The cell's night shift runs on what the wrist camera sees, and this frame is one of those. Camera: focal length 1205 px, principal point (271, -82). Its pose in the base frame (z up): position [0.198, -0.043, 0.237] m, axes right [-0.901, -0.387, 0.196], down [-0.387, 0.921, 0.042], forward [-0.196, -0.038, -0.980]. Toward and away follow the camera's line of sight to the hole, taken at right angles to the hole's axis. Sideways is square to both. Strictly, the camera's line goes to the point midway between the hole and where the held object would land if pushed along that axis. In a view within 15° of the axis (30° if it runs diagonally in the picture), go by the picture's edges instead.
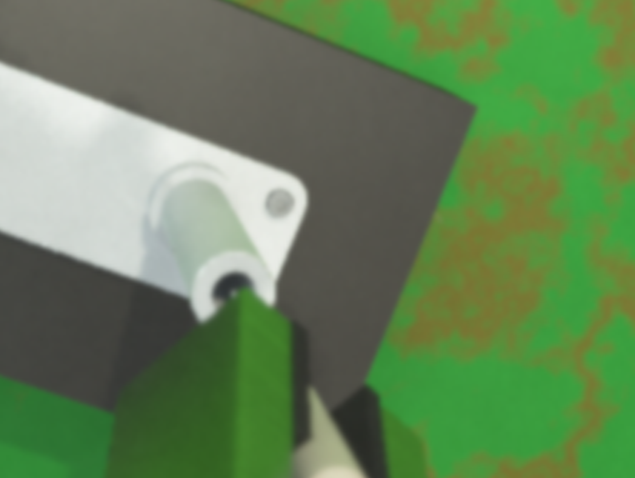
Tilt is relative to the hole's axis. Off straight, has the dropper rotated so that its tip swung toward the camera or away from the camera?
Away from the camera

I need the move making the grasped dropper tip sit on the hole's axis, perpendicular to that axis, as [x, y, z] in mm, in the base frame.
[0.0, 0.1, 0.0]

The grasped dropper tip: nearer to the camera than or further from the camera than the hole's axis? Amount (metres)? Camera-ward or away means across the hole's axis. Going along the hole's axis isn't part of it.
0.0000 m

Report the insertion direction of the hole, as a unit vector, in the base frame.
[0.00, 0.00, -1.00]

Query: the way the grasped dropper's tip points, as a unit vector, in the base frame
[-0.12, 0.11, -0.99]
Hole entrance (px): (234, 294)
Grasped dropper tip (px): (234, 294)
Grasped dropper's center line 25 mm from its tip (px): (253, 332)
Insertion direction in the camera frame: [-0.20, -0.04, 0.98]
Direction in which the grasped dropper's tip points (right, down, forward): [-0.13, 0.11, 0.99]
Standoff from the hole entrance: 0.0002 m
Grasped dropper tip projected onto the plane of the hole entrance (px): (234, 293)
